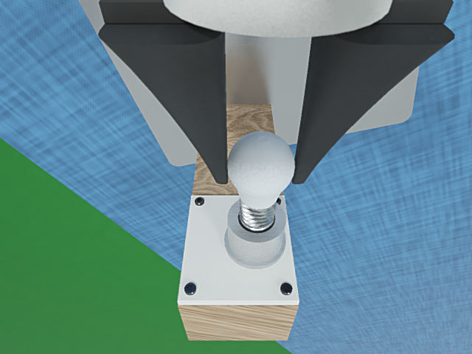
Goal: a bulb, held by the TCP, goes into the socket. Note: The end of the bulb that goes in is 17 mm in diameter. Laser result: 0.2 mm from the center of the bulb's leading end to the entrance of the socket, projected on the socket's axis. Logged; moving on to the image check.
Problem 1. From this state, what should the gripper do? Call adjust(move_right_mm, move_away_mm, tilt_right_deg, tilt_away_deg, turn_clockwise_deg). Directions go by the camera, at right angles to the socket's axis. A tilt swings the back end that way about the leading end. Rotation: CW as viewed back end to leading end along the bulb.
adjust(0.0, 0.0, 0, 0, 0)
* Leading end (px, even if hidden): (256,217)
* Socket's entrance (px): (256,217)
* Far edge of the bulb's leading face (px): (257,205)
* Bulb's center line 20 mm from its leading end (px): (258,189)
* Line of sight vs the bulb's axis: 37.4°
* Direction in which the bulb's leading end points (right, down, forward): [0.00, 0.70, 0.71]
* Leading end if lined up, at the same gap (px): (256,217)
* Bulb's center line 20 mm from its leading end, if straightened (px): (258,189)
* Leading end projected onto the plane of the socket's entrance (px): (256,217)
